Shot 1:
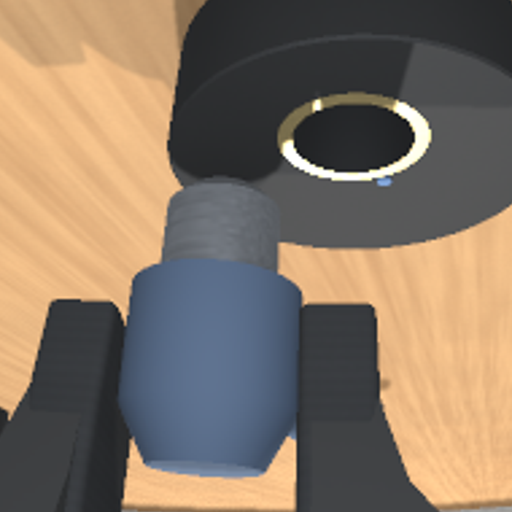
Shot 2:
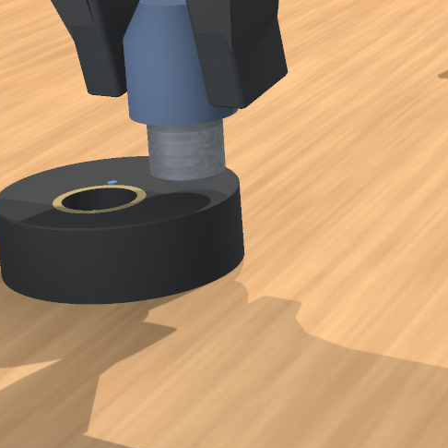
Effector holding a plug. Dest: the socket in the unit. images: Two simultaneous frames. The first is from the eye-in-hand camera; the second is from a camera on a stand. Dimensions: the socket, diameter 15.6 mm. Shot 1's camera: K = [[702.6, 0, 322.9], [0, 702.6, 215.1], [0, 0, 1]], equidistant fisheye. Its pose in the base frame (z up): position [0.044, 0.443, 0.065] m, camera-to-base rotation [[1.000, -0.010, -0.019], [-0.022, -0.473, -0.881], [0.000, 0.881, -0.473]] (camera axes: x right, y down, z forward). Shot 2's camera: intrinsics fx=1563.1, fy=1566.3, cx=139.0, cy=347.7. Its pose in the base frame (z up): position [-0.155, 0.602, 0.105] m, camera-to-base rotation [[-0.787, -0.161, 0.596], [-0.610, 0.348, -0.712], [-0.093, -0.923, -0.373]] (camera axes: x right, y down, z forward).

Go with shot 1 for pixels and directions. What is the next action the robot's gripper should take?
Shift the plug 16.4 mm right and 9.3 mm towards the camera. Then guide it straight in.
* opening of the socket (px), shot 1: x=353, y=140
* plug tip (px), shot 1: x=225, y=197
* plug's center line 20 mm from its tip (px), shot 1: x=213, y=339
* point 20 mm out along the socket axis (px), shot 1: x=357, y=288
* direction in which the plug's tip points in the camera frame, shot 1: [0.02, -0.88, 0.47]
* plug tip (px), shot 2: x=188, y=180
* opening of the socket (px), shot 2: x=99, y=199
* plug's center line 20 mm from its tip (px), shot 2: x=181, y=81
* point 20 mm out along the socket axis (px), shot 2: x=89, y=102
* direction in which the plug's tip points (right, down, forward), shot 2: [0.08, 0.92, 0.38]
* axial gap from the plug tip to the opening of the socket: 3.4 mm
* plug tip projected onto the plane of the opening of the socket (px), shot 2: x=189, y=196
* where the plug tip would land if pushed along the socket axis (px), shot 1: x=227, y=175
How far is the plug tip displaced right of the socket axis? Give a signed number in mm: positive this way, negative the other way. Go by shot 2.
18.3
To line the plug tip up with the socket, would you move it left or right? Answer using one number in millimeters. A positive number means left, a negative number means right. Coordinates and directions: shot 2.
18.3
